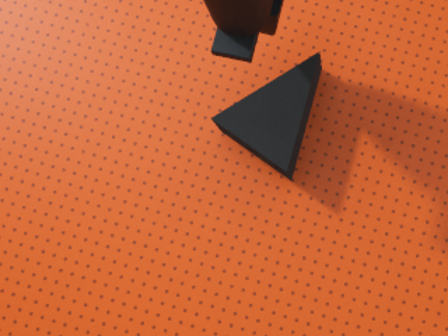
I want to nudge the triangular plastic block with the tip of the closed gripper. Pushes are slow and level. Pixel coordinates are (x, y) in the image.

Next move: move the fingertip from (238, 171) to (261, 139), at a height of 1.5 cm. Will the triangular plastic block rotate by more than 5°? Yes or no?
No
